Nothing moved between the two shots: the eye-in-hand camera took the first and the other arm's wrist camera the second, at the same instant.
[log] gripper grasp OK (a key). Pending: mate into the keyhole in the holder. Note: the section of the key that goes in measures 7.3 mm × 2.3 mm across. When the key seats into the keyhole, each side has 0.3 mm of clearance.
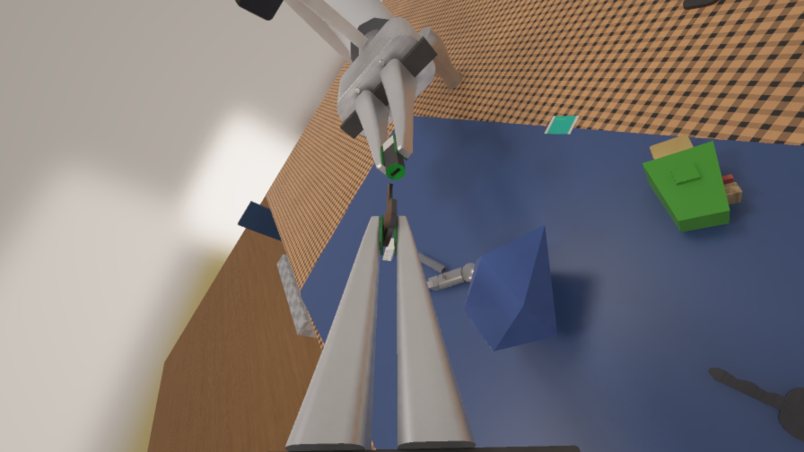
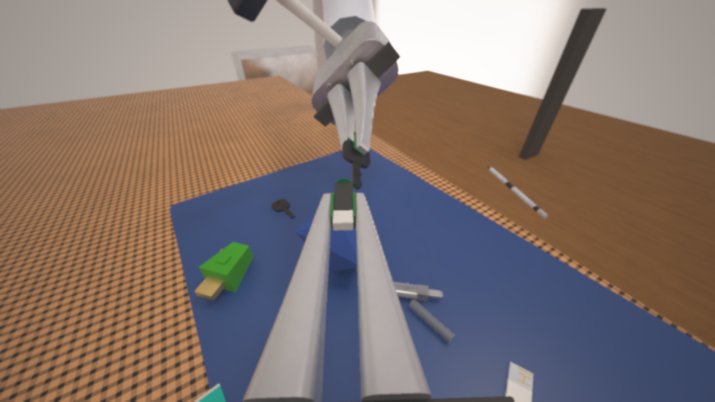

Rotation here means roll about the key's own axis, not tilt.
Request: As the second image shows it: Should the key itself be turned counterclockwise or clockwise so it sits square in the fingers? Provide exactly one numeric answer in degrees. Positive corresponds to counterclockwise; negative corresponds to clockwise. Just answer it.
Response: -16.6

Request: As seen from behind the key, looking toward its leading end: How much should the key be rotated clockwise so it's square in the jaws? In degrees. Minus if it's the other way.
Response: -16.6

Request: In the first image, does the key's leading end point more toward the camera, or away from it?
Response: away

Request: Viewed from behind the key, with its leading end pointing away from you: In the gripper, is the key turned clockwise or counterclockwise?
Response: clockwise
